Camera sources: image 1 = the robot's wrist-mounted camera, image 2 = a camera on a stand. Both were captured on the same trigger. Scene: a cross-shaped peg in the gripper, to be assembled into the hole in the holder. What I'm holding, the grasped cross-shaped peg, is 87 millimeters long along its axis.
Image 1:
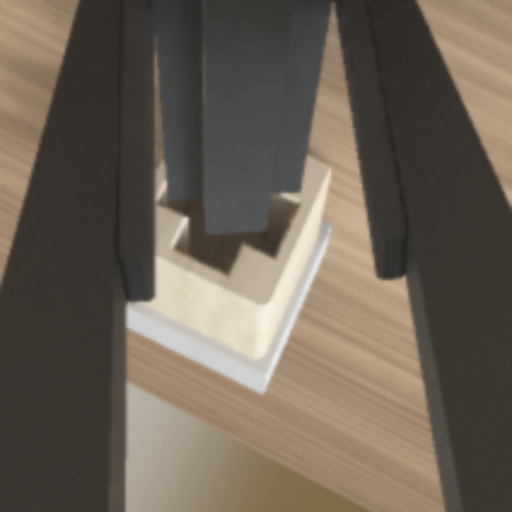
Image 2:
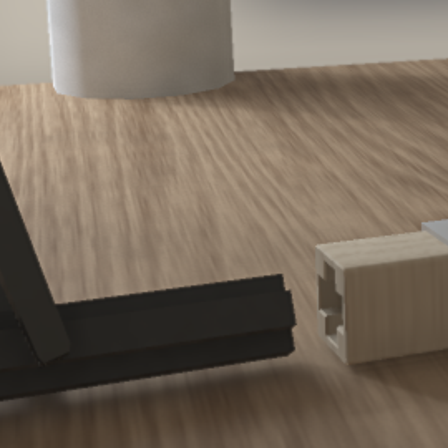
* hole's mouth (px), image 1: (228, 201)
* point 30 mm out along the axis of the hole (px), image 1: (231, 109)
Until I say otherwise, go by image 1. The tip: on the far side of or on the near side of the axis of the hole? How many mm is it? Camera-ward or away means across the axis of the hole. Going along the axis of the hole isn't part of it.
far side, 1 mm
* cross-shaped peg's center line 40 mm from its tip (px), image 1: (238, 20)
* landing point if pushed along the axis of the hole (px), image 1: (231, 195)
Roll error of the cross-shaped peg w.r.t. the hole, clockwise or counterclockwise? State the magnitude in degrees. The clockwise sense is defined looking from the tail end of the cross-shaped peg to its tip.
counterclockwise, 28.7°
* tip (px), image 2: (285, 314)
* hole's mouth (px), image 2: (330, 303)
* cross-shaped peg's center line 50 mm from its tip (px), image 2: (39, 350)
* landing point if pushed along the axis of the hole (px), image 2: (330, 308)
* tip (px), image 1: (232, 167)
